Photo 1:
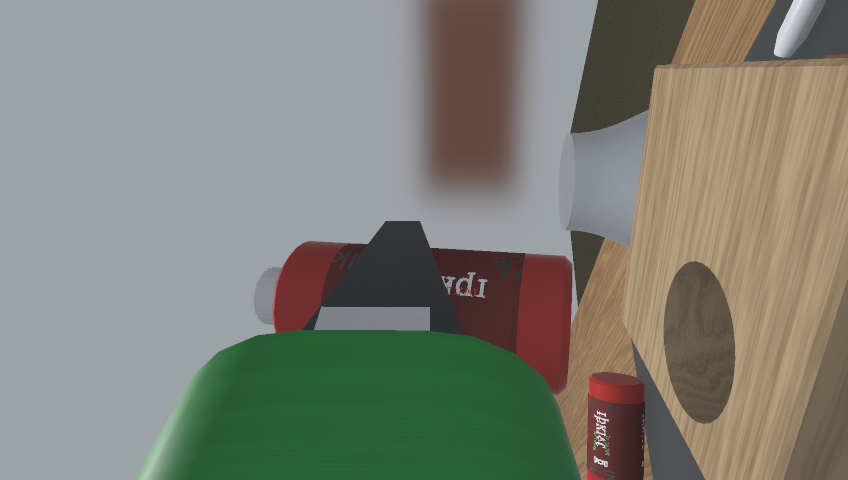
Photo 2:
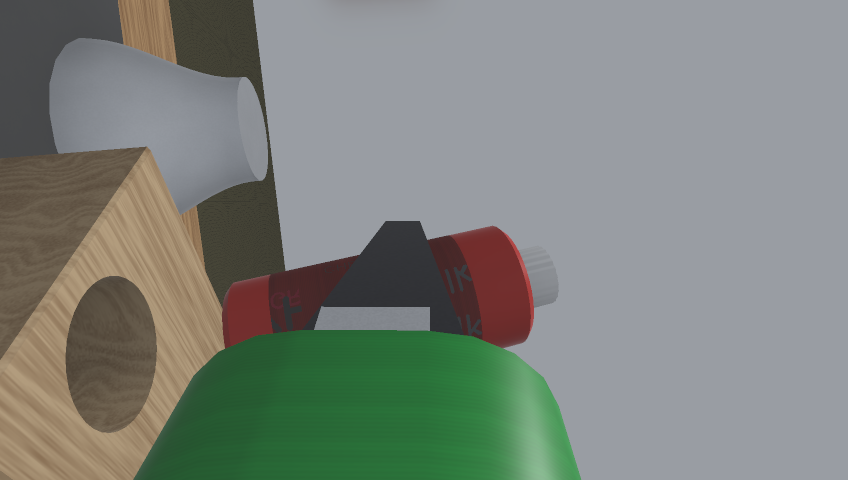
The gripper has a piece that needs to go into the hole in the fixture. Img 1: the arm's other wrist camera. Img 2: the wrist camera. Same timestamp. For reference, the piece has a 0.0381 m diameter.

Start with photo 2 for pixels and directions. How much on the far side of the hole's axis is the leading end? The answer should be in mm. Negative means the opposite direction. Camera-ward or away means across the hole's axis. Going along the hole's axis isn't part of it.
1.8

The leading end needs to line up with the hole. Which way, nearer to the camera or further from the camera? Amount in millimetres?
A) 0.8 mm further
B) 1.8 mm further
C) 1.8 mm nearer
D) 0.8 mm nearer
C

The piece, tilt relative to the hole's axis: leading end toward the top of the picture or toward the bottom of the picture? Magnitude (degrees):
7 deg down

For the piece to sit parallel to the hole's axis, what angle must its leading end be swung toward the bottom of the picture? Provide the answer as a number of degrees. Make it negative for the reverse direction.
-7

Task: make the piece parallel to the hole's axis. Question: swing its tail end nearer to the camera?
Yes

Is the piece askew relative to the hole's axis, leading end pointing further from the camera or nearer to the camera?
Nearer

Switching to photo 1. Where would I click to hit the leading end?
[568, 324]

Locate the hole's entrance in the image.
[693, 339]

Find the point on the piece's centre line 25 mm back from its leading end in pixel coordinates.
[479, 315]

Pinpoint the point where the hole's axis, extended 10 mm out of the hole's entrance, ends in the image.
[654, 337]

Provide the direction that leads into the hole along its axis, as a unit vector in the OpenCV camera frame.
[0.99, 0.03, -0.14]

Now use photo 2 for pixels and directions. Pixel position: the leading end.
[241, 348]

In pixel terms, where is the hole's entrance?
[118, 351]

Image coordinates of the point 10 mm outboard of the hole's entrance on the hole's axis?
[155, 347]

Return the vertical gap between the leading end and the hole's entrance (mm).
33.2

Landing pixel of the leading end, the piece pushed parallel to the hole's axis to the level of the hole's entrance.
[122, 361]

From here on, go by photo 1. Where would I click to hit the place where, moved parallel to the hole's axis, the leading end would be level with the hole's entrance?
[697, 331]

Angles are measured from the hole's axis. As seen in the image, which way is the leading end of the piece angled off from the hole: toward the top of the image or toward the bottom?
bottom

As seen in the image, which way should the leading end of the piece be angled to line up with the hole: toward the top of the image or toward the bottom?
top
